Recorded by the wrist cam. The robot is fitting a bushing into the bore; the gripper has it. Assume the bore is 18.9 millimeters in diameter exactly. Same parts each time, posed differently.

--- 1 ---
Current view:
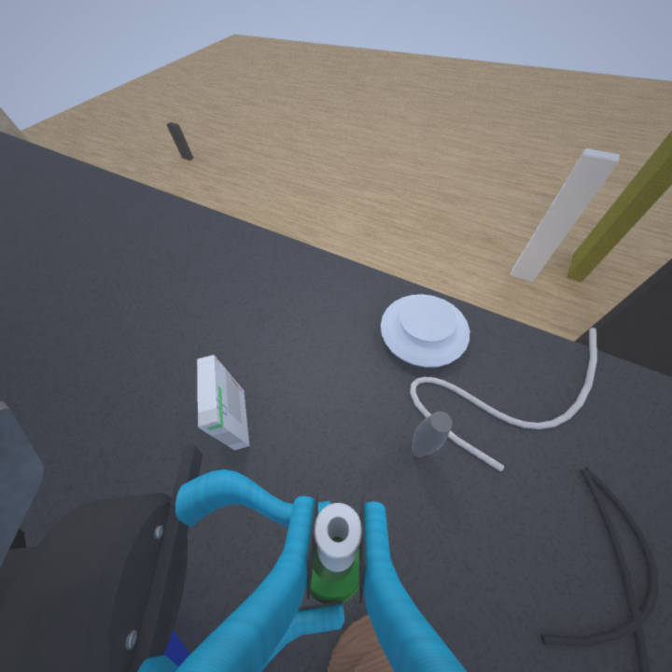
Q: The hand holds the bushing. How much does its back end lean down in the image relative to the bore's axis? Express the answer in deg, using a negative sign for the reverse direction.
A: 0
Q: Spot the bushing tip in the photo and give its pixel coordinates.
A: [337, 547]
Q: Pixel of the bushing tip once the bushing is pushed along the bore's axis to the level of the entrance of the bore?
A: [336, 554]

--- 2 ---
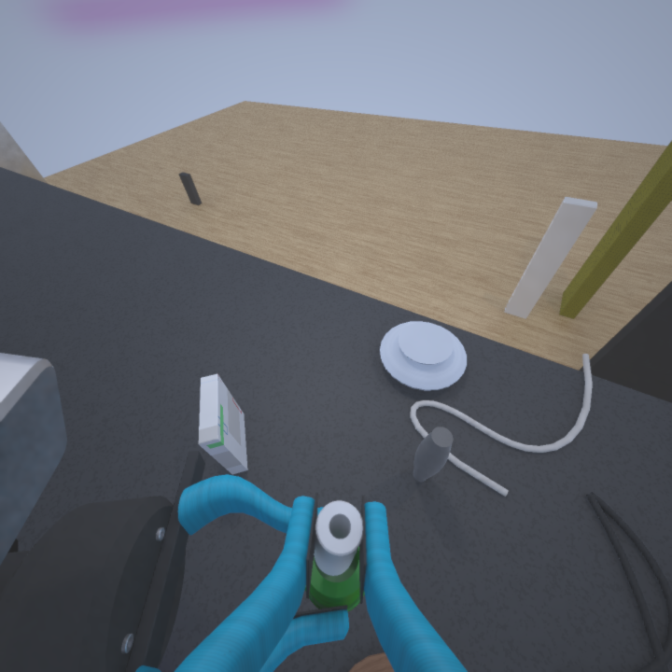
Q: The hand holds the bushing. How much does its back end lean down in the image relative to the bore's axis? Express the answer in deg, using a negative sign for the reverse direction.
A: +4
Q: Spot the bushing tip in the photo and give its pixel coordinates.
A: [333, 550]
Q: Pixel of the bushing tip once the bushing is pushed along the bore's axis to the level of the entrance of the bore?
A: [333, 562]

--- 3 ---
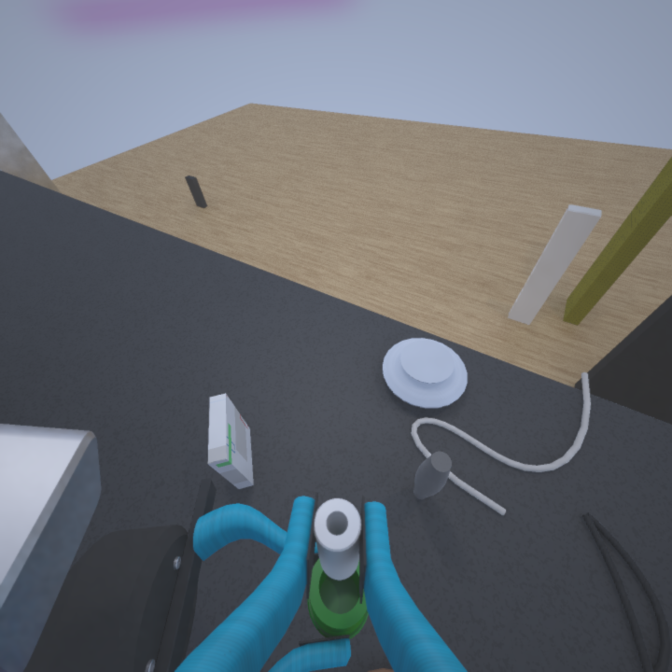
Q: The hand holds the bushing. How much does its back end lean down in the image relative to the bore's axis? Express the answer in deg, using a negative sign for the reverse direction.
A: 0
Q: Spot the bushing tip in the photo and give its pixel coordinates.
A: [339, 554]
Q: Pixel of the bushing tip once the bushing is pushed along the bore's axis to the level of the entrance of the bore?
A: [337, 581]

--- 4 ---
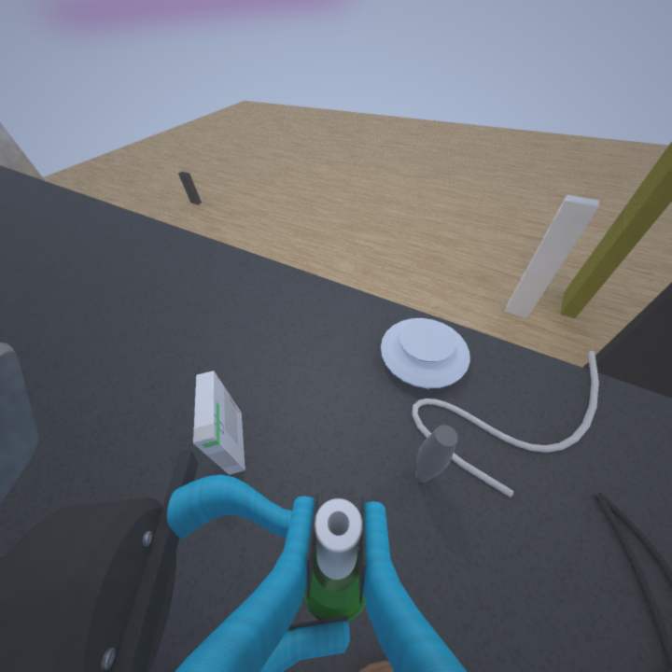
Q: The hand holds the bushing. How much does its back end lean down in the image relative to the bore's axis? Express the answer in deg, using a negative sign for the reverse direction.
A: 0
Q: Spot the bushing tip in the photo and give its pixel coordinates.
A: [336, 554]
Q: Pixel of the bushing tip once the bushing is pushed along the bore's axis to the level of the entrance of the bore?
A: [336, 559]

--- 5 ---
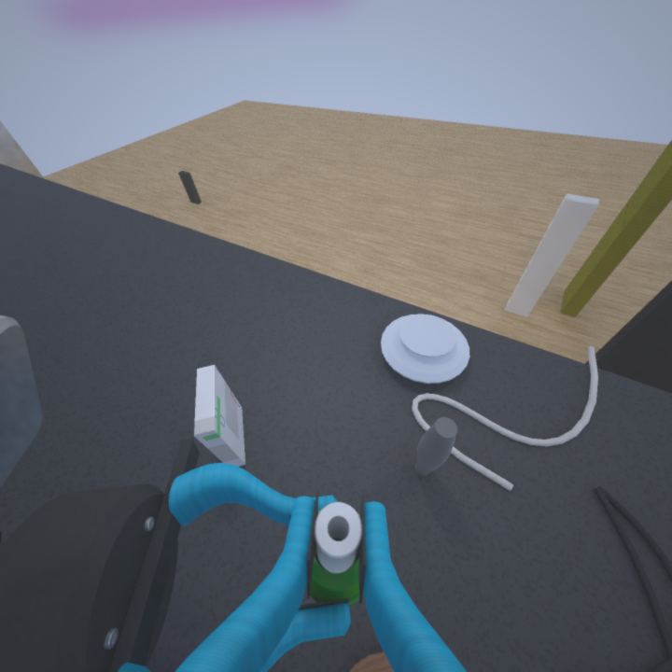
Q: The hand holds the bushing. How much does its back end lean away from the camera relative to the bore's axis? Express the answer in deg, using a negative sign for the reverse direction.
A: -6
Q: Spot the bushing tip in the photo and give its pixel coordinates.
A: [336, 548]
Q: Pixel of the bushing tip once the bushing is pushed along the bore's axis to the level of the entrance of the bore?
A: [336, 550]

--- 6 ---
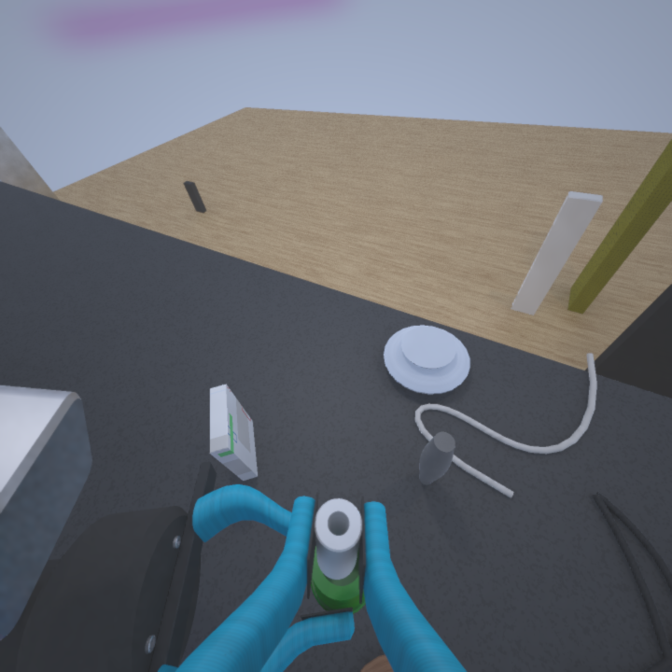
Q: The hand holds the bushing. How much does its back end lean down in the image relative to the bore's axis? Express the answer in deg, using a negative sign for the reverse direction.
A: 0
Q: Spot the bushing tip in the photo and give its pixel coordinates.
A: [336, 554]
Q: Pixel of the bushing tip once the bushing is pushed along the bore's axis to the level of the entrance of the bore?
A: [337, 574]

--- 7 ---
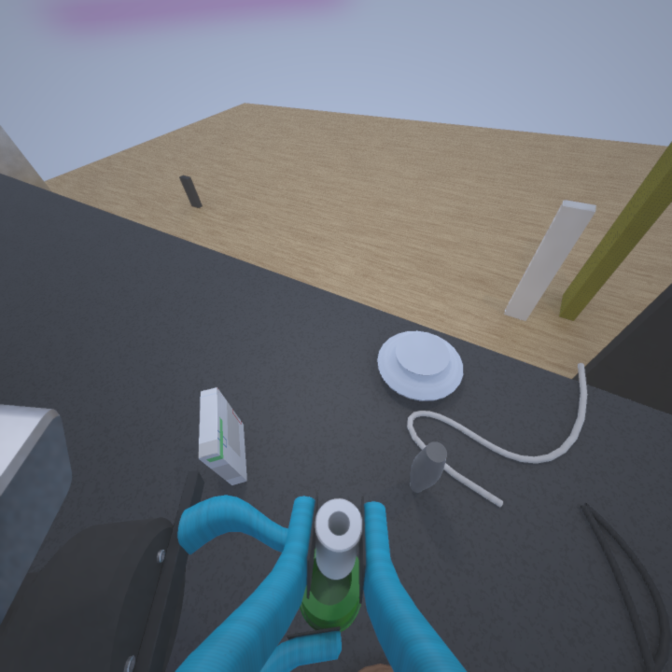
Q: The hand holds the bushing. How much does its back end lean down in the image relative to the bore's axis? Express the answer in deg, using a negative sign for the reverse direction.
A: 0
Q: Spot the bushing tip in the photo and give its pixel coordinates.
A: [335, 554]
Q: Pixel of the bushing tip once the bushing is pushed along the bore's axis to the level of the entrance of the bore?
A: [335, 575]

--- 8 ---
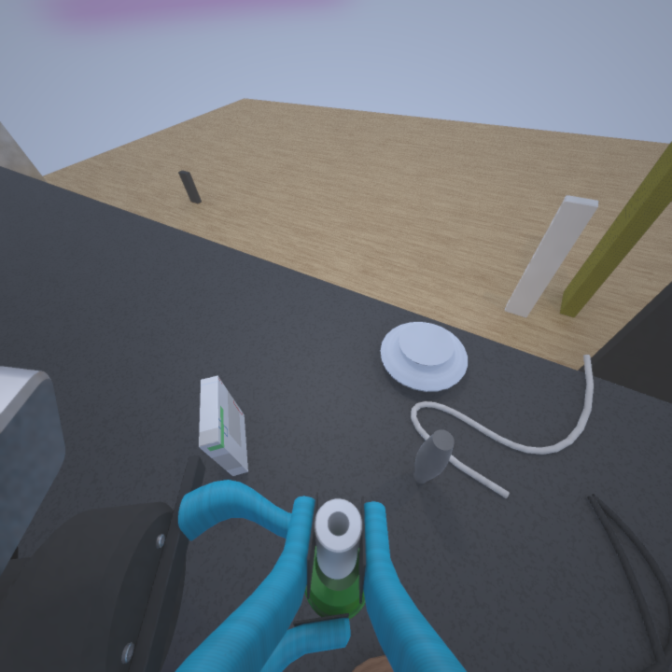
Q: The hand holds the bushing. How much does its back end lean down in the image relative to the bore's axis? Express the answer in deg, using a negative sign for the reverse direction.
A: 0
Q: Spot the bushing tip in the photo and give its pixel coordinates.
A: [336, 554]
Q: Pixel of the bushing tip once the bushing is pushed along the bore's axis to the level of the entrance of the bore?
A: [336, 566]
